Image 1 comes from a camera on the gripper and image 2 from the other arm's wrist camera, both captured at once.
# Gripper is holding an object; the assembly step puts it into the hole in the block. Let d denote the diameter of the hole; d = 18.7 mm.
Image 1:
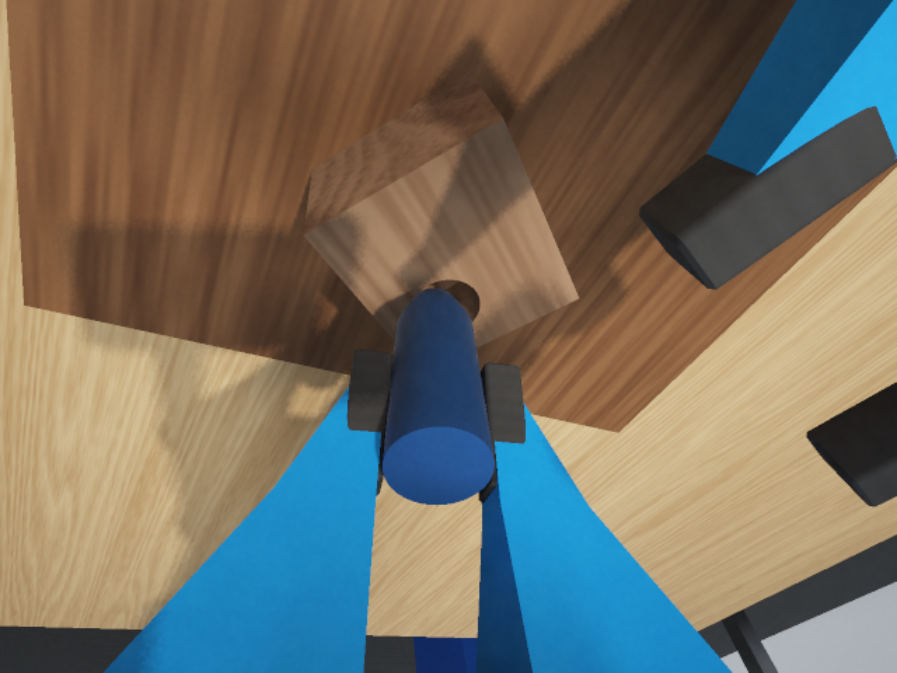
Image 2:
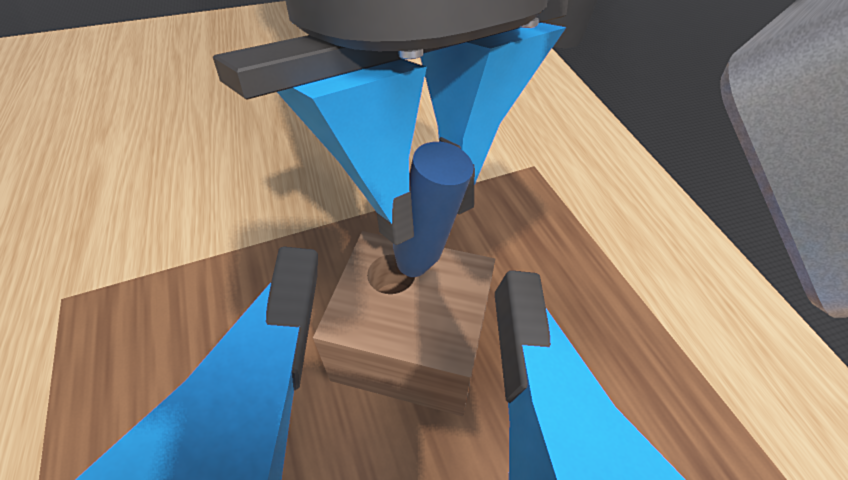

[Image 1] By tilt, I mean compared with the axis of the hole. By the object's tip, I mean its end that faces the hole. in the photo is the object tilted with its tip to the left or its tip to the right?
right
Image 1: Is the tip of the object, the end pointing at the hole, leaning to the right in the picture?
Yes
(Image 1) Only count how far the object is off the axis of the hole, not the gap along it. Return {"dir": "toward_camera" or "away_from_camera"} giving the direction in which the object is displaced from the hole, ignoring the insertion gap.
{"dir": "toward_camera"}
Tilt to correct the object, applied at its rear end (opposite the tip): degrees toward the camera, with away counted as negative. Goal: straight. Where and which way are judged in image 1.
-10°
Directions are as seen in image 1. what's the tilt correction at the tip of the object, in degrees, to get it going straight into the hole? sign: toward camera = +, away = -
+10°
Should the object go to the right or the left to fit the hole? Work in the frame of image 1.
It should go to the right.
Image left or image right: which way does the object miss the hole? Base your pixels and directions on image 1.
Image left
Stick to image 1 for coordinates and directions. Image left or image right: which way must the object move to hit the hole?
Image right
